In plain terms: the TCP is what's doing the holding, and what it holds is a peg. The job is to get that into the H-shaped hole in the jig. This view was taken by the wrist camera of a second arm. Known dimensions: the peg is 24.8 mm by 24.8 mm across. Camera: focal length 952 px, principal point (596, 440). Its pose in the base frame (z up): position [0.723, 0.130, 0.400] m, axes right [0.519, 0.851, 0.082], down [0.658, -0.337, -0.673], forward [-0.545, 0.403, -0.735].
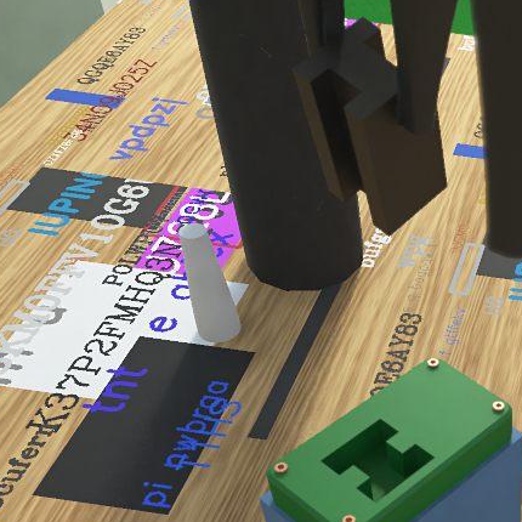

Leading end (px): (388, 188)

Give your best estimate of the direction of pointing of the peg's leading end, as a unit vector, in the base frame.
[-0.26, 0.18, -0.95]

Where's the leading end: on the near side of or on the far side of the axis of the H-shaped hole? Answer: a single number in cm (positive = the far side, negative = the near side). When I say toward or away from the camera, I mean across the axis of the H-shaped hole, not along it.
2.30

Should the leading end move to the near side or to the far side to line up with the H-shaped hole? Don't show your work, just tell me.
Near side

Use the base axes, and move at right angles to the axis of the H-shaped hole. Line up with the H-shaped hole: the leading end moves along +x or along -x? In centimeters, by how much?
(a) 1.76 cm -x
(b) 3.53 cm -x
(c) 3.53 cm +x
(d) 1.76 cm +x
d
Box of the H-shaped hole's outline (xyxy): [325, 422, 430, 498]
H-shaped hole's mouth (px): (378, 459)

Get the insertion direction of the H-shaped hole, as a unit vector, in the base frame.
[0.00, 0.00, -1.00]
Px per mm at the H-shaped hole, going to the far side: 2.1
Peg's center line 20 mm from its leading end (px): (378, 142)

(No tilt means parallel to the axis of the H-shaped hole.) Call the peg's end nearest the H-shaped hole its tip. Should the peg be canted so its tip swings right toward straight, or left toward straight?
Left

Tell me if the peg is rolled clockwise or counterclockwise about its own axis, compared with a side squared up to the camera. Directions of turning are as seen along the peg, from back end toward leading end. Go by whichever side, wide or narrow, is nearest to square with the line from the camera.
Counterclockwise

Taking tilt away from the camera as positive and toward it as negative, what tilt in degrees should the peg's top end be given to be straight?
+18°

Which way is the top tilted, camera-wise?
Toward the camera.
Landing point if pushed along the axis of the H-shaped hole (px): (408, 409)
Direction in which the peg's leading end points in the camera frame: [-0.06, 0.41, 0.91]
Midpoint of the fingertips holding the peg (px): (371, 97)

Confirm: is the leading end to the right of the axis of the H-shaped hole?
Yes

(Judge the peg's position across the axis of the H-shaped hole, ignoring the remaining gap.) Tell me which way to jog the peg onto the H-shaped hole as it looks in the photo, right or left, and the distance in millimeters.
Left, 12.8 millimeters
